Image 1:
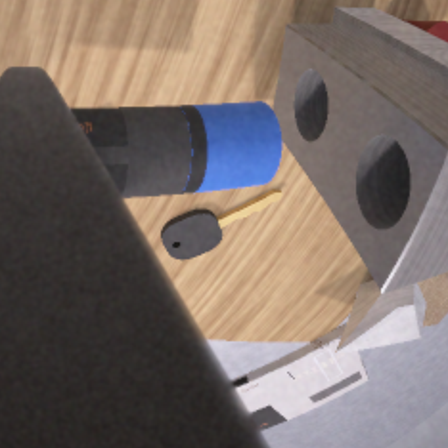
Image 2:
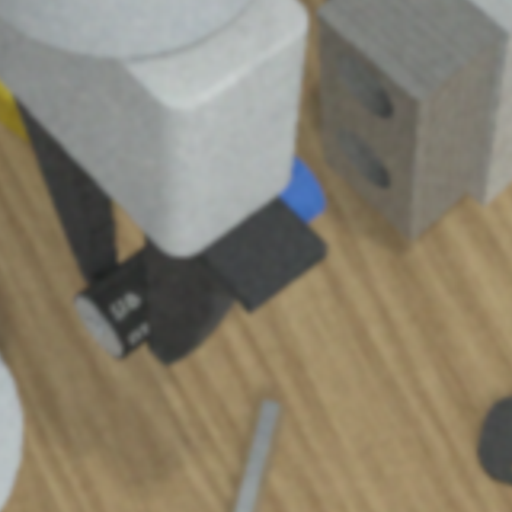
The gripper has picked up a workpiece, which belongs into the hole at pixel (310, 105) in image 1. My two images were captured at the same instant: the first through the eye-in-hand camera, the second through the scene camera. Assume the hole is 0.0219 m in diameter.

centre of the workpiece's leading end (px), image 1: (260, 143)
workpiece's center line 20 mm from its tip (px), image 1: (188, 149)
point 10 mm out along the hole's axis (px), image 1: (282, 106)
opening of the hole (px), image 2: (363, 158)
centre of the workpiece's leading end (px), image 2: (299, 181)
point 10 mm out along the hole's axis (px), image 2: (338, 180)
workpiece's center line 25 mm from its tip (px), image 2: (230, 232)
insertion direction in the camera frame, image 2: [0.72, -0.64, 0.27]
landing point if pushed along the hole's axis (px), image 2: (363, 126)
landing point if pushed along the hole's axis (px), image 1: (339, 136)

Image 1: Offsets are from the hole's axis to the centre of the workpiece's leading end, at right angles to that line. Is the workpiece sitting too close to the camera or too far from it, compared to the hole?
Too close

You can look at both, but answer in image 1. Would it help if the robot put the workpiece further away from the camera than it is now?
Yes

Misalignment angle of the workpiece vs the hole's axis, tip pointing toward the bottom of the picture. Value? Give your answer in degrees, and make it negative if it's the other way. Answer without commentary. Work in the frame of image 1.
-2

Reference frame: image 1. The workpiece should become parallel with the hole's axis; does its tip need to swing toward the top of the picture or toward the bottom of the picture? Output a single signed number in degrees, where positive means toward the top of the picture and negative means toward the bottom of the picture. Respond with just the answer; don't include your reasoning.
-2

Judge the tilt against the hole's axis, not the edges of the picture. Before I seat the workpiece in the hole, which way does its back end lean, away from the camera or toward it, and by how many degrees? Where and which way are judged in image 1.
Toward the camera, by 7 degrees.

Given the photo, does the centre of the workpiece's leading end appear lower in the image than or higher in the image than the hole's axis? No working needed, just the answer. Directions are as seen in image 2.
higher

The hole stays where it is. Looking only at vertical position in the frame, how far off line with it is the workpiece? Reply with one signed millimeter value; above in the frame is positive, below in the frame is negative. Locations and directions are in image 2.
+6.9 mm
